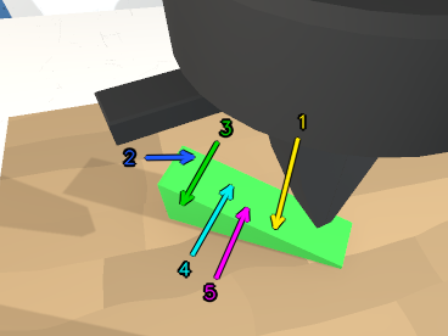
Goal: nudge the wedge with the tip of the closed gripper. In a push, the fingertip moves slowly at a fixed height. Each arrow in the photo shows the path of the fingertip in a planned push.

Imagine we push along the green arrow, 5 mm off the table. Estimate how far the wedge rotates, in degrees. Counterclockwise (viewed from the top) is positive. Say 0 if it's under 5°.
34

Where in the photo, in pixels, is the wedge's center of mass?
(236, 204)

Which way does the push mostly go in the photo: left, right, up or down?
down

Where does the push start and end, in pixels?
From (216, 142) to (182, 203)
